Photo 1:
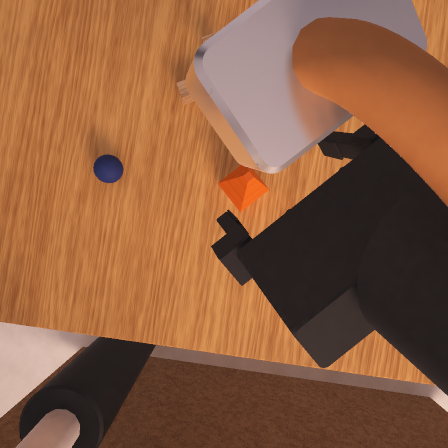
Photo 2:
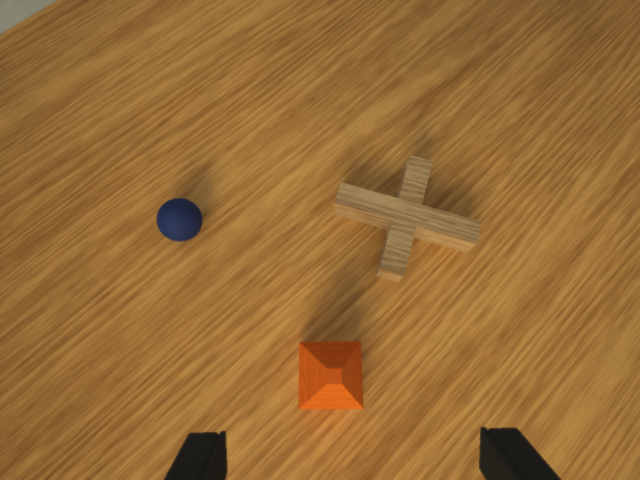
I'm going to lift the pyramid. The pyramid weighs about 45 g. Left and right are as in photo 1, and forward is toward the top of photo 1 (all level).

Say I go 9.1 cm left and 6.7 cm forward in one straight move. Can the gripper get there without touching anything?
Yes
